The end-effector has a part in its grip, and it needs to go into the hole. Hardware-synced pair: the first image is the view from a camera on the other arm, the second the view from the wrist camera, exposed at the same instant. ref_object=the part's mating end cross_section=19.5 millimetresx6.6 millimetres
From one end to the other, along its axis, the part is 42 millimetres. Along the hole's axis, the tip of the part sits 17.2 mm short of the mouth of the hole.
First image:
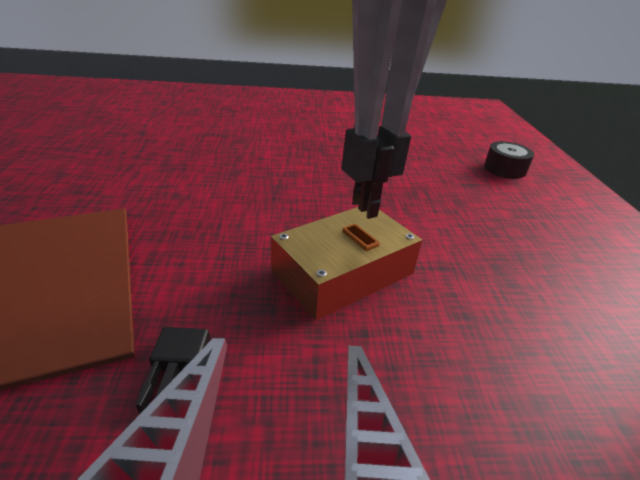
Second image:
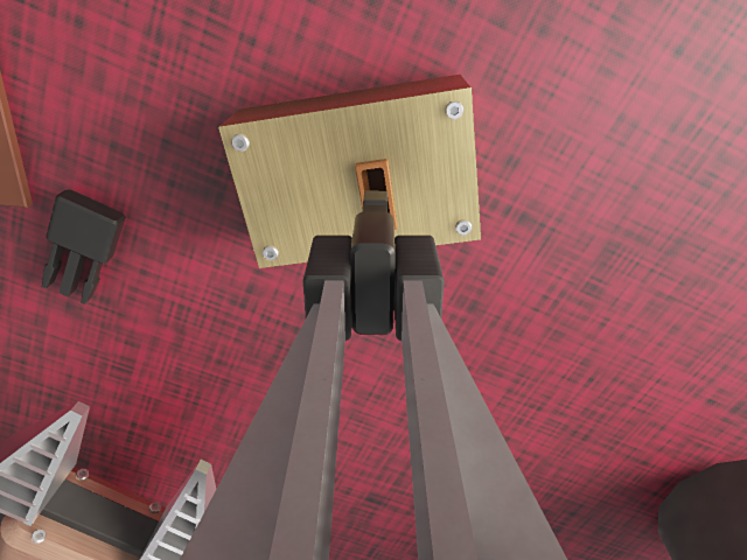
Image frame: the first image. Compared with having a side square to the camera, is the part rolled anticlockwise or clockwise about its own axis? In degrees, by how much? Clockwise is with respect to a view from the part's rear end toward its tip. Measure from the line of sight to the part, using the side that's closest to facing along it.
36° anticlockwise

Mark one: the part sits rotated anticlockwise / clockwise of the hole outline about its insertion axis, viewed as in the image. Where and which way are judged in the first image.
clockwise

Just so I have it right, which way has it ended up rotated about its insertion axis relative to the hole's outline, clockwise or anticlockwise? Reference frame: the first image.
Clockwise

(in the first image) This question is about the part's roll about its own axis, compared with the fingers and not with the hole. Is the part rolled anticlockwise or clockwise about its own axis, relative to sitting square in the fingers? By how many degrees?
0°

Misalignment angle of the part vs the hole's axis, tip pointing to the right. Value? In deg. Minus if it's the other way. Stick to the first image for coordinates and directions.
0

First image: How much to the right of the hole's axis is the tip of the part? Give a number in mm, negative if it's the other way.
0

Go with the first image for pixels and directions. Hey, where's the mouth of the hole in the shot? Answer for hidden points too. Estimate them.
(360, 234)

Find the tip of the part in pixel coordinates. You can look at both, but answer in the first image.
(364, 210)

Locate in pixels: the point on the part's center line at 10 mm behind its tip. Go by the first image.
(366, 194)

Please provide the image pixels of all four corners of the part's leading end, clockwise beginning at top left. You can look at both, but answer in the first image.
(351, 203), (361, 201), (377, 216), (367, 219)

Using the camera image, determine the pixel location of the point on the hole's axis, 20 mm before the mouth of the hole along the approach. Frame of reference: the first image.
(365, 205)

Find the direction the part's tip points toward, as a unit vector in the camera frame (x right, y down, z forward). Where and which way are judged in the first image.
[-0.07, 0.80, 0.60]

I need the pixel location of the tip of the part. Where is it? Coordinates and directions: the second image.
(375, 219)

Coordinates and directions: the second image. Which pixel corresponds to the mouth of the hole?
(376, 199)

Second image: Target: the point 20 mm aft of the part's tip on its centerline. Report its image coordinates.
(374, 249)

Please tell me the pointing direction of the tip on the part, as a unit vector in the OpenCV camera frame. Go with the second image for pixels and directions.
[0.02, -0.48, 0.88]

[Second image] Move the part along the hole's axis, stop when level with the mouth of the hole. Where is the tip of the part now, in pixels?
(376, 199)

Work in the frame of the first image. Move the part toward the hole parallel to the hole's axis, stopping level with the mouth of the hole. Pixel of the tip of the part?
(360, 234)
